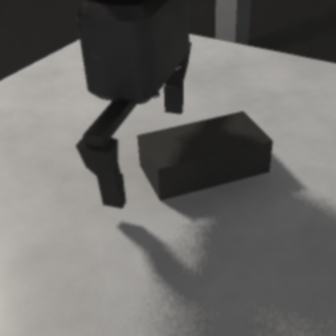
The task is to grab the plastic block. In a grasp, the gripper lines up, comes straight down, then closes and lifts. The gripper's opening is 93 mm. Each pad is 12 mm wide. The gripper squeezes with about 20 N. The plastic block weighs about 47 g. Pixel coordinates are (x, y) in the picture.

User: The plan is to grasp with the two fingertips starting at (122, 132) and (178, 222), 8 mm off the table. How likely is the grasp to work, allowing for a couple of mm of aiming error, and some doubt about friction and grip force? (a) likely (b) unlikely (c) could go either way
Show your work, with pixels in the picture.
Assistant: Way in: clear.
The fingers overlap it by 14 mm from their tips.
Width at the pads: 35 mm
Once gripped, the pads press on it head-on.
Weight: about 47 g
Center of mass: (203, 153), 33 mm horizontally from the middle of where it's gripped
The pads can hold that.
Answer: a
